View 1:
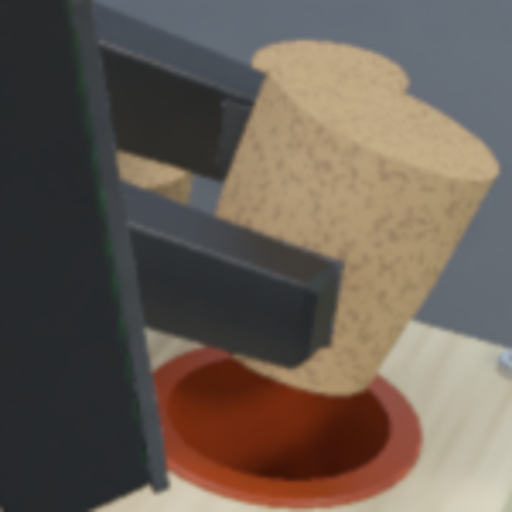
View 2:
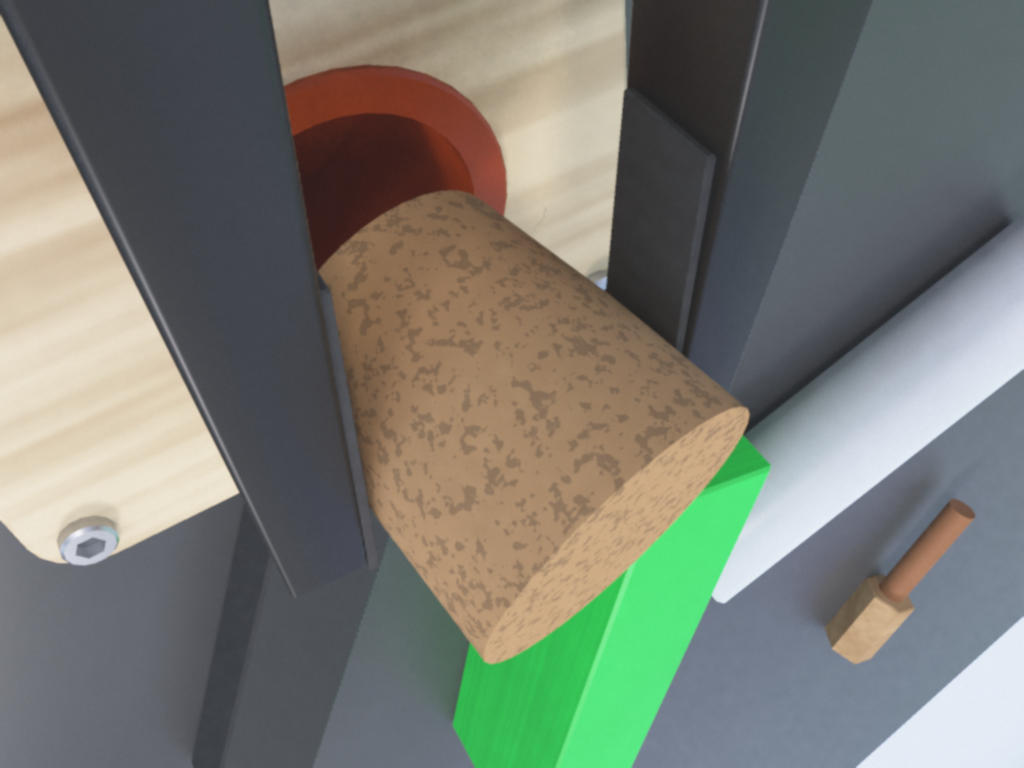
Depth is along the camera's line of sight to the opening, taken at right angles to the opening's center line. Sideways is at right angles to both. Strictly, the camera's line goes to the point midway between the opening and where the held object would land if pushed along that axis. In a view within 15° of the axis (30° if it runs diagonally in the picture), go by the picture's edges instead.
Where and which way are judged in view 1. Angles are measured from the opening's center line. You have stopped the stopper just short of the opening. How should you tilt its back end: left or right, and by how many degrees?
Left, 16.0°
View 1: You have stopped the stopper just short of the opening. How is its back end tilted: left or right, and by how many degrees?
Right, 16.0°
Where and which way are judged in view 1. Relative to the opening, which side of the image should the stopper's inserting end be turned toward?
Right
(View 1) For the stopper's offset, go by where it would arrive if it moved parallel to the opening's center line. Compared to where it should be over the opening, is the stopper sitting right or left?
left
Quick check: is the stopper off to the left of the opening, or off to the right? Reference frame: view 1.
It's off to the left.
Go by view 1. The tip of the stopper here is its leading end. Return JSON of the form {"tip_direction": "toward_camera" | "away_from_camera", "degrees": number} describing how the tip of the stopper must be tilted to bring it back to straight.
{"tip_direction": "away_from_camera", "degrees": 7.1}
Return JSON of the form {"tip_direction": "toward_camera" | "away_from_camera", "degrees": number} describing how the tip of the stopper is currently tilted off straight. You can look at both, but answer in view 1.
{"tip_direction": "toward_camera", "degrees": 7.1}
